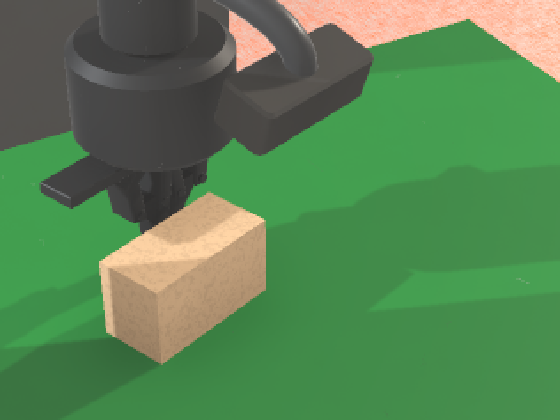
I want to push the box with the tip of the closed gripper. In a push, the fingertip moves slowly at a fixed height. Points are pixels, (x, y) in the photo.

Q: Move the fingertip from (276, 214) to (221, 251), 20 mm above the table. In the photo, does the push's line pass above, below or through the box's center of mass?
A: Through it

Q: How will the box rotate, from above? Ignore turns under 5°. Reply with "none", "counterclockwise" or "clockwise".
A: none
